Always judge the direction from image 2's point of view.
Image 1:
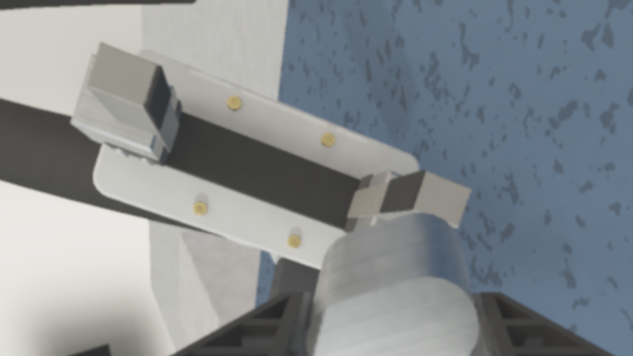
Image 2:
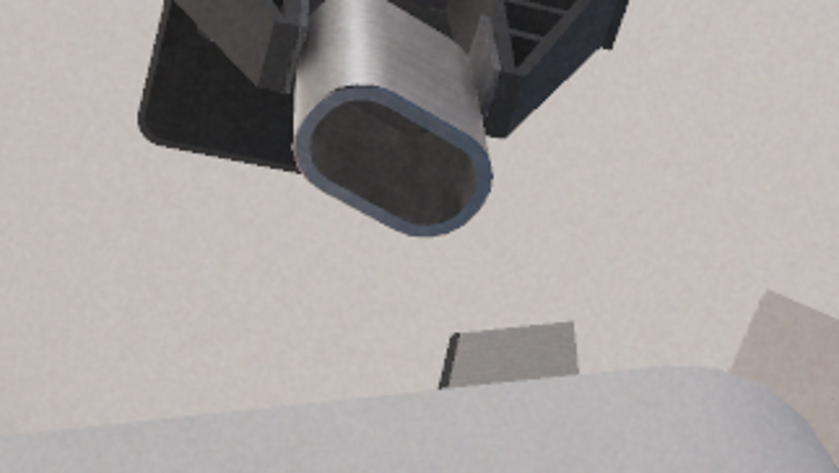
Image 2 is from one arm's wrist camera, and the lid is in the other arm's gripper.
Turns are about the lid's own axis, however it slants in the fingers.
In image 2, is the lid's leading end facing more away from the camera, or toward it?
Toward
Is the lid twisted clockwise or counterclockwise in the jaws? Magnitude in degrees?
19 deg clockwise
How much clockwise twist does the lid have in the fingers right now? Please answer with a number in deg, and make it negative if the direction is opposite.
+19
